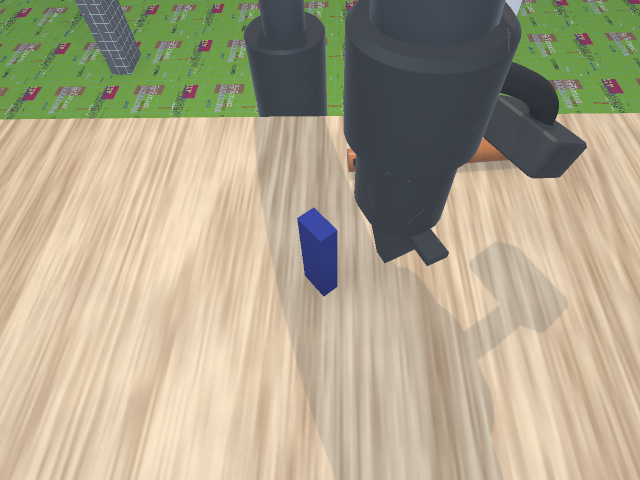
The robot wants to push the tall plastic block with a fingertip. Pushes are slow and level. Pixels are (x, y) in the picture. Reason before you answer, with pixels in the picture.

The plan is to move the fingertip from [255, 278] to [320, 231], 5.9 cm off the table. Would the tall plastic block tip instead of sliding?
Center of mass: [319, 255]
The push is 5.9 cm up, and the edge of the base is 0.6 cm past the center of mass.
Tipping takes table friction over about 0.1, and most tables have more.
Answer: Yes.
